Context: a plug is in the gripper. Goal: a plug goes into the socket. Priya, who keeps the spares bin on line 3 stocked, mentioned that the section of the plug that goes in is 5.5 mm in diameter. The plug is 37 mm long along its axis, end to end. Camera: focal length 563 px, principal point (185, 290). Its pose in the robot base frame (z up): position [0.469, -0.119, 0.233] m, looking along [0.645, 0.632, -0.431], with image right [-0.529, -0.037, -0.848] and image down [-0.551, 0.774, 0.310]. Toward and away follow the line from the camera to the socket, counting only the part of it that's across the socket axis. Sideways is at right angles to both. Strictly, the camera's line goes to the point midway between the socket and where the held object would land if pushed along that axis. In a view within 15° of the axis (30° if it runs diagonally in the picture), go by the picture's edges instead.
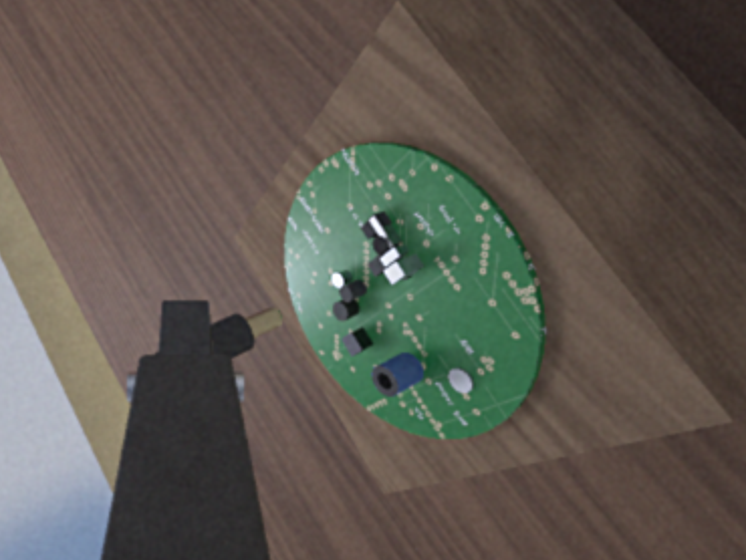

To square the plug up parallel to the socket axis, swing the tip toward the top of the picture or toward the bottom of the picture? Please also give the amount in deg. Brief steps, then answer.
Tip at (277, 315)
10 mm back along its center line: (245, 330)
If it were straight, that would be at (245, 329)
The difference has a component of 0.8 px toward the bottom of the picture
At about 4.07 px/mm, that's 0.8 / 4.07 = 0.2 mm
Its back end leans asin(0.2 / 10) = 1° that way, so its tip points toward the top of the picture
=> Down, 1°
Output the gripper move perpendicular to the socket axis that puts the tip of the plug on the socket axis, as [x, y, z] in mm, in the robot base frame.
[-9.3, 40.5, 0.0]
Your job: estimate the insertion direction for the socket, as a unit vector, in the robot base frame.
[0.00, 0.00, -1.00]
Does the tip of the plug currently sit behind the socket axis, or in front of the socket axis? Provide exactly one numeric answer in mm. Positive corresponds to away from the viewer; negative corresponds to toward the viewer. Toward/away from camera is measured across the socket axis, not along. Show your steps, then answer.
Tip at (277, 315), socket at (384, 381)
Gap along the axis ≈ 44.0 mm
Pushed straight in, it lands at (396, 265)
Its miss has a component of 68.0 px toward the viewer
Scale that way ≈ 2.31 px/mm
Offset = 68.0 / 2.31 = 29.4 mm
=> -29.4
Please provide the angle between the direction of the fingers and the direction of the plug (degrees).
58°
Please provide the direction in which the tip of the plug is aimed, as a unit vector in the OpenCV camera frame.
[0.85, -0.34, 0.41]
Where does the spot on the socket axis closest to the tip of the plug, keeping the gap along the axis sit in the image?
(278, 439)
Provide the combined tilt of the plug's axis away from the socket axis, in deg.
2°
